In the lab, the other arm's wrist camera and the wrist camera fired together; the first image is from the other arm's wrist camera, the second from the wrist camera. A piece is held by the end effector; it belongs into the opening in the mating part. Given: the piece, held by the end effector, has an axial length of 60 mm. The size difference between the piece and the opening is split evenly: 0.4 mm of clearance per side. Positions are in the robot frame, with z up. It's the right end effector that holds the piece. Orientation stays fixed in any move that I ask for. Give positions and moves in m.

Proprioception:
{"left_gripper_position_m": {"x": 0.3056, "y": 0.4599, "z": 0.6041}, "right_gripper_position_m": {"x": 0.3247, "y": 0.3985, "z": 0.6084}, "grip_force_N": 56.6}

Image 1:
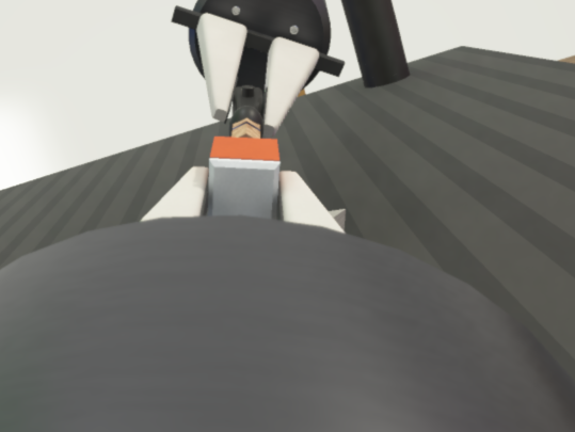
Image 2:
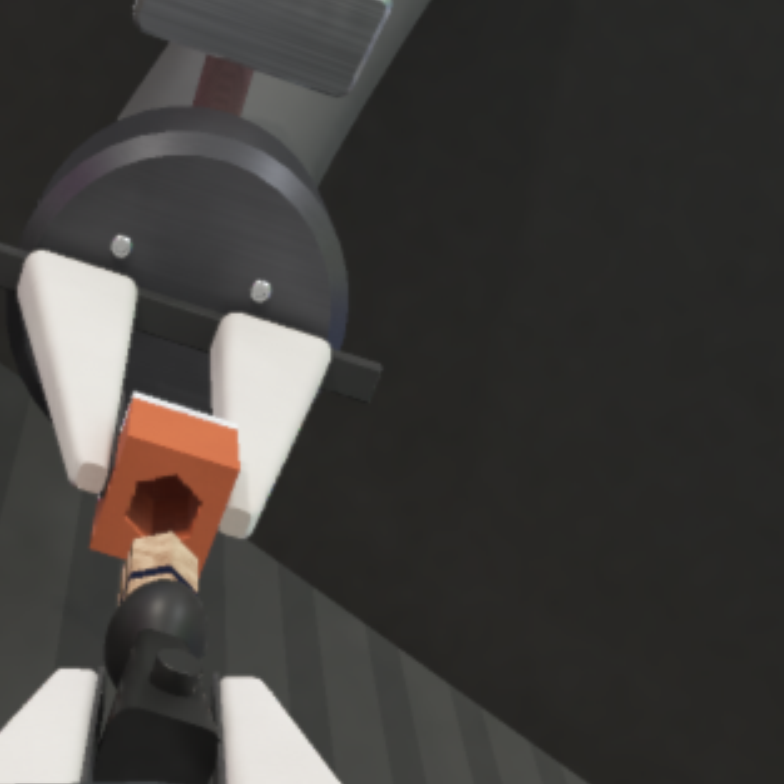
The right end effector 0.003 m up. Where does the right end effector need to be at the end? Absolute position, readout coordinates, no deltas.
{"x": 0.3247, "y": 0.3985, "z": 0.6114}
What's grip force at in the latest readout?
56.6 N
